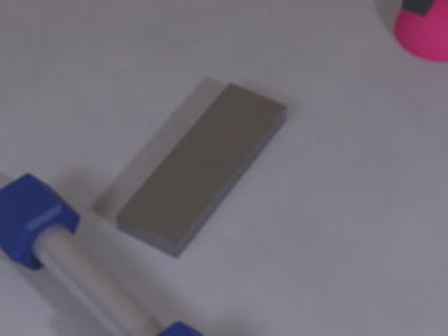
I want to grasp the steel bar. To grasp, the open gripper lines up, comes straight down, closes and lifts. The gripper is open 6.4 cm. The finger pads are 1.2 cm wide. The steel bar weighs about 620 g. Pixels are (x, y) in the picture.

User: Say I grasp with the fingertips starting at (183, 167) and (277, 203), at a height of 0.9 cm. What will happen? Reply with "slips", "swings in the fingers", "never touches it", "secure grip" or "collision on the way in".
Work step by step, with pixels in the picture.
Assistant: Way in: a finger hits the steel bar at (185, 159).
Answer: collision on the way in
